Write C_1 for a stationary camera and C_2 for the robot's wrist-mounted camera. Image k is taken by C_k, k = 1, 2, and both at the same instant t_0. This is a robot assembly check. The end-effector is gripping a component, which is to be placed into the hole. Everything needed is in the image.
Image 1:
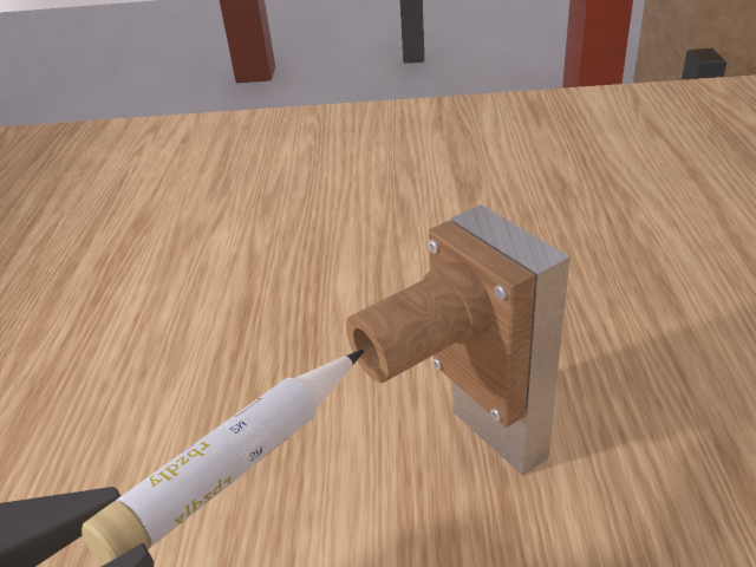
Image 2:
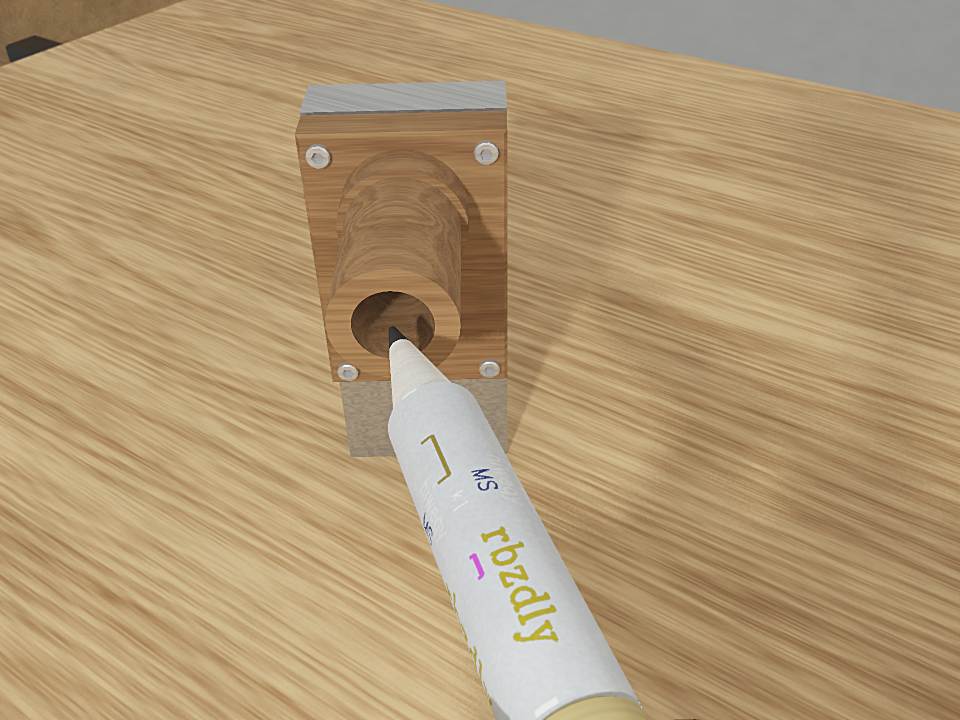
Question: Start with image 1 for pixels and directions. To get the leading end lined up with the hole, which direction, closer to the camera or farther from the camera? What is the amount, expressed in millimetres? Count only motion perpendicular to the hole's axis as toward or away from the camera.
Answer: farther, 0.2 mm
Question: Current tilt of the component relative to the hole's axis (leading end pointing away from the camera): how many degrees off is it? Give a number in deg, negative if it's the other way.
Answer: +16
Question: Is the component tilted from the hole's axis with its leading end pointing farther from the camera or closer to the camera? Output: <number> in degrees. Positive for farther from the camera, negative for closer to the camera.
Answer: +16
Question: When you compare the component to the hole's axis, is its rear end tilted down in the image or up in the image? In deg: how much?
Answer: down, 8 deg
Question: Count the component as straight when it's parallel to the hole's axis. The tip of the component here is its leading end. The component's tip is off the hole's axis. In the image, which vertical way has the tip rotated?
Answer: Up
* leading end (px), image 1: (362, 350)
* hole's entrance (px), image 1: (366, 349)
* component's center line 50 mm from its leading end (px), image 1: (272, 418)
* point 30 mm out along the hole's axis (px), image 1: (302, 383)
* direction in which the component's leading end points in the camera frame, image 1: [0.63, -0.42, 0.66]
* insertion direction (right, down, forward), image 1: [0.82, -0.39, 0.42]
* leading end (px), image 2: (392, 329)
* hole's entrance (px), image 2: (393, 325)
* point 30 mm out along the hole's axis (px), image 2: (383, 416)
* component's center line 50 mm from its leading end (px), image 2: (453, 464)
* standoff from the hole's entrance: 1.9 mm
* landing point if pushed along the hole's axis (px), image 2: (392, 324)
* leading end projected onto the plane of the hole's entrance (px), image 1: (366, 348)
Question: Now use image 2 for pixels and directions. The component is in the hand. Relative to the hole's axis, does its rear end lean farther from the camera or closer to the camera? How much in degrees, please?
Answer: closer, 9 deg
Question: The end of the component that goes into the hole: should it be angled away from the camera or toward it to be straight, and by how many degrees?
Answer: Toward the camera, 9°
